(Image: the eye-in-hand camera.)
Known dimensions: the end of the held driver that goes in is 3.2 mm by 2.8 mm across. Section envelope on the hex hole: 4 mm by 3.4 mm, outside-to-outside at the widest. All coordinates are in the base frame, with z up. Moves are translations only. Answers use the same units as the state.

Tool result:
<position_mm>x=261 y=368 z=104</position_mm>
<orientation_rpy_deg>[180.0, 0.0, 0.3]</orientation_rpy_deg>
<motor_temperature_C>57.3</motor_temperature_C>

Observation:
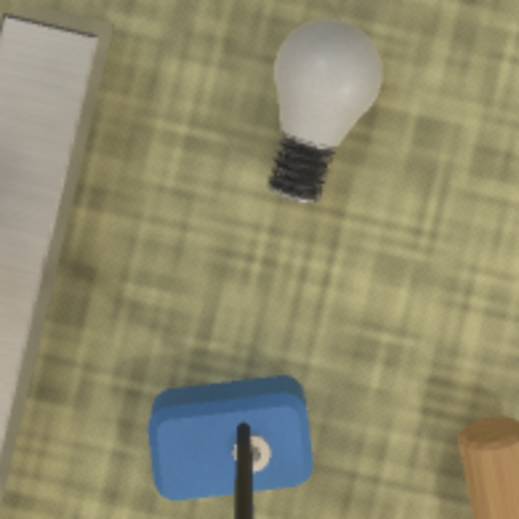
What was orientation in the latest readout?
[180.0, 0.0, 0.3]
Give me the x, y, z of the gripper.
x=261 y=368 z=104
